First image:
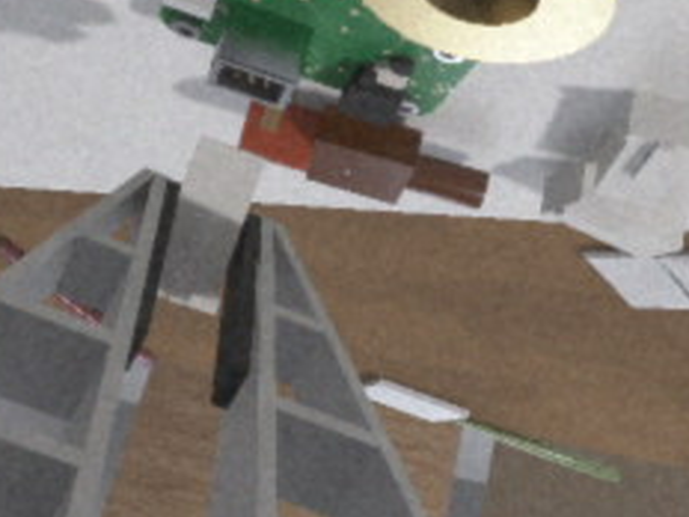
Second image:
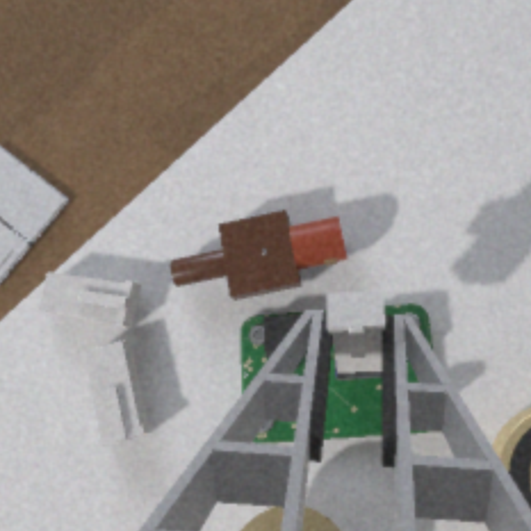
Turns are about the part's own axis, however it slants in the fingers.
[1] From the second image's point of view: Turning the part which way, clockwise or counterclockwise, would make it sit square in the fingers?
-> clockwise
